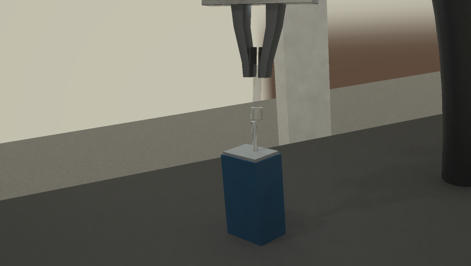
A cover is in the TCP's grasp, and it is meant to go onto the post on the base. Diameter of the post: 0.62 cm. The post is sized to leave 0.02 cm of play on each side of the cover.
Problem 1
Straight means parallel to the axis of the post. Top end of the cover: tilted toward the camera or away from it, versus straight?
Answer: Away
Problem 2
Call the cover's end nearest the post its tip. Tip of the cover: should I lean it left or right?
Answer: Right.
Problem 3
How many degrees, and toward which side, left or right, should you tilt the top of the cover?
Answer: 5 degrees, left
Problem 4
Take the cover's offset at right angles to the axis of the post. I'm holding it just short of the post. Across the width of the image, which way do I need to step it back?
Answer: To the left.
